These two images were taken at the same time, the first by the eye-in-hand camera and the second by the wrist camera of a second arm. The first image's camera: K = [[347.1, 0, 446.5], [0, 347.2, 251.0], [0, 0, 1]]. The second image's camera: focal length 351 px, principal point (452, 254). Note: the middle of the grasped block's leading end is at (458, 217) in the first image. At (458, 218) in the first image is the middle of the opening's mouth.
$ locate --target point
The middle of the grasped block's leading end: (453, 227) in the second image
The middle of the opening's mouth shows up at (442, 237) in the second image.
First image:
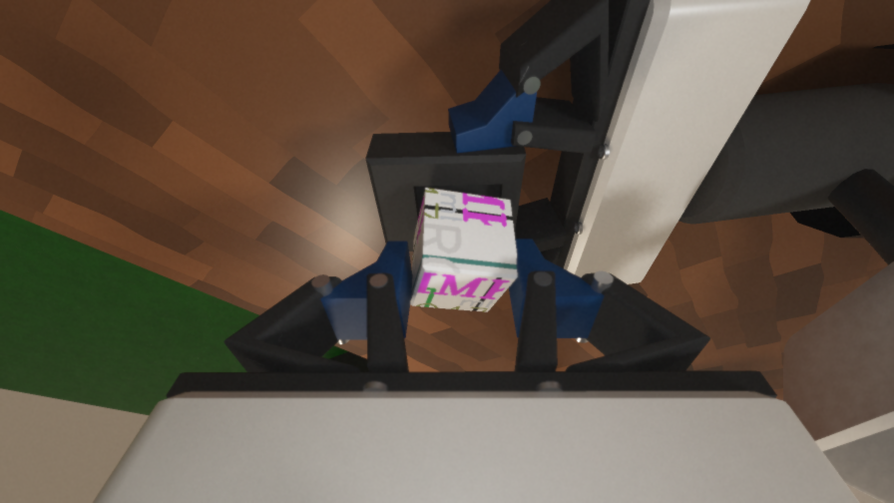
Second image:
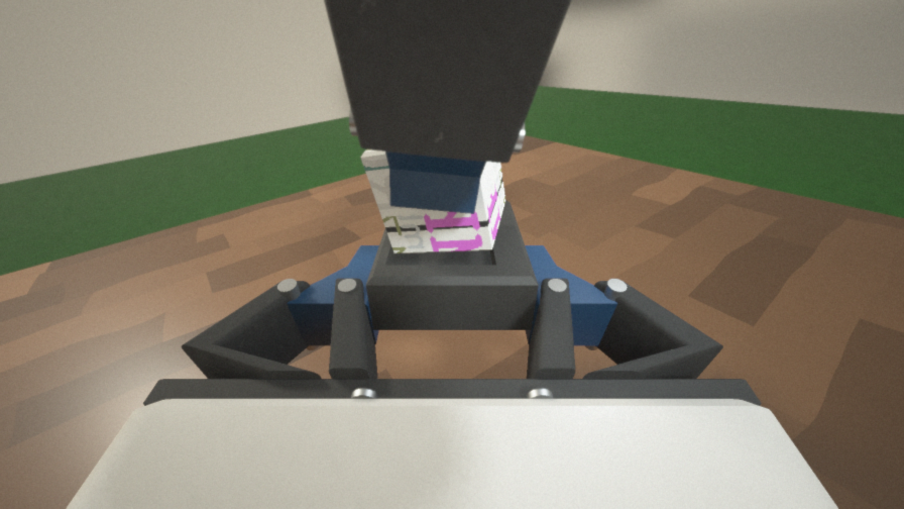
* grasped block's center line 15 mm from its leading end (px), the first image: (459, 255)
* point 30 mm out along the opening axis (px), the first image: (459, 286)
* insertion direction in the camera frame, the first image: [0.01, -0.73, 0.68]
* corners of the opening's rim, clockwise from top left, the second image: (399, 215), (487, 215), (496, 265), (385, 265)
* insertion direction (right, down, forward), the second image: [0.00, 0.84, 0.54]
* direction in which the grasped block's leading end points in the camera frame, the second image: [0.20, 0.82, 0.53]
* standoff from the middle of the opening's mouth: 3.3 mm
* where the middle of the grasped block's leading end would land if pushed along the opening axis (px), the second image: (453, 237)
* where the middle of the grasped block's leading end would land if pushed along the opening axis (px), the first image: (458, 211)
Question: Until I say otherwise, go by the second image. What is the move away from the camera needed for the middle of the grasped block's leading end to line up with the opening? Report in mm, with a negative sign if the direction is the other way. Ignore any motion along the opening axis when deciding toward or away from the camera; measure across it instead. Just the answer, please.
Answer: 0.1
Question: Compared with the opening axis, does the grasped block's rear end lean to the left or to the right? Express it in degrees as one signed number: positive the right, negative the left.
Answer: -12
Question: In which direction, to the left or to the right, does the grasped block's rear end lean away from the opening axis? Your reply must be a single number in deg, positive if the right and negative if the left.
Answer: -12
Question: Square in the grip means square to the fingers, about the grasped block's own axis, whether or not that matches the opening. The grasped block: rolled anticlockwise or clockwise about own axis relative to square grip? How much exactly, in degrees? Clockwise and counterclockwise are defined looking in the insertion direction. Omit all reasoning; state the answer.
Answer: 14 degrees clockwise
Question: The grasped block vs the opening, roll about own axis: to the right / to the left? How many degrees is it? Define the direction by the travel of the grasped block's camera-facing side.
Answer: 14 degrees left
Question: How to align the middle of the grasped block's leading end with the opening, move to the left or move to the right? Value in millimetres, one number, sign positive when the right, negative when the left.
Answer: -3.5
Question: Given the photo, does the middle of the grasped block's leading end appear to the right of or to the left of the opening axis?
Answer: right
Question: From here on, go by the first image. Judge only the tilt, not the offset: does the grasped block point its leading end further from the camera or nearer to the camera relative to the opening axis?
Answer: nearer
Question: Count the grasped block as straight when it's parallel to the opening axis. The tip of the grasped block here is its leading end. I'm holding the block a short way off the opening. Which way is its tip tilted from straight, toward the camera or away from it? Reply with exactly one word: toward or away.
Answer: toward
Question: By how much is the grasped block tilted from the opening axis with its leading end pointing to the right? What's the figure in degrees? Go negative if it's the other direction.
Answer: 0
